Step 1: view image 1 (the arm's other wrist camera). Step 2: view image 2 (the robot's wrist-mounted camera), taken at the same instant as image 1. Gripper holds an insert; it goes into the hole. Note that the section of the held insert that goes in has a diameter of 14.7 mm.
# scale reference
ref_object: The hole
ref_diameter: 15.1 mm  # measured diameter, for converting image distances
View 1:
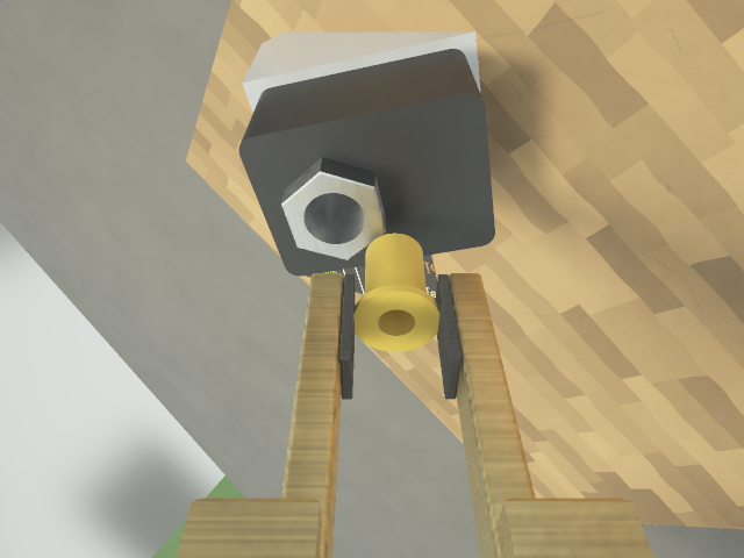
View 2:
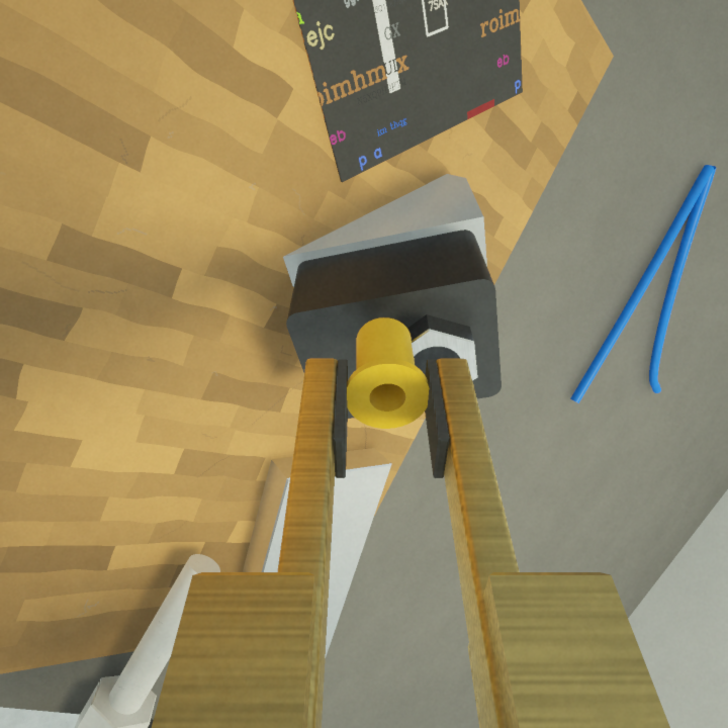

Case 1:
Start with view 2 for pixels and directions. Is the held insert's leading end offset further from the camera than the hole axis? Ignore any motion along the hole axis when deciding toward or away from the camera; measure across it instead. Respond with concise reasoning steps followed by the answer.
View 2: tip at [383, 341], hole at [435, 367]
View 1: tip at [394, 256], hole at [334, 219]
Let g be the gap along the axis, d the offset away from view 2's camera, and s the offset to the right in view 2
s ≈ -13.2 mm
In view 2 it looks -9.3 mm out along the axis: 0.64 g + 0.77 d + 0.05 s = -9.3
In view 1 it looks 7.7 mm out along the axis: 0.56 g - 0.8 d + 0.22 s = 7.7
Solving: g = 1.3 mm, d = -12.3 mm
Final answer: No
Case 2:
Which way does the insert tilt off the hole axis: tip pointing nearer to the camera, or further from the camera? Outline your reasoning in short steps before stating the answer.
If it were straight, the insert would be seen about 36° from end-on
It's seen about 34° from end-on
Its tail end leans 36 - 34 = 2° nearer to the camera, so its tip points further from the camera
Final answer: Further
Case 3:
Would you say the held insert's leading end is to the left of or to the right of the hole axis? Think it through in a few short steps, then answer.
Tip at [383, 341], hole at [435, 367]
Gap along the axis ≈ 1.3 mm
Pushed straight in, it lands at [383, 338]
Its miss has a component of 48.0 px to the left
Scale that way ≈ 3.62 px/mm
Offset = 48.0 / 3.62 = 13.3 mm
Final answer: Left
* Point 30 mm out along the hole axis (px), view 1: [326, 302]
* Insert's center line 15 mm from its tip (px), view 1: [395, 296]
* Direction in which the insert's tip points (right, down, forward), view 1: [0.01, -0.67, 0.74]
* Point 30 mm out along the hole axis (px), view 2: [449, 447]
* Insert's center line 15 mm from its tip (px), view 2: [386, 375]
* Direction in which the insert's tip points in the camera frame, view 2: [-0.01, -0.60, 0.80]
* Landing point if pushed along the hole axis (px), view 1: [394, 252]
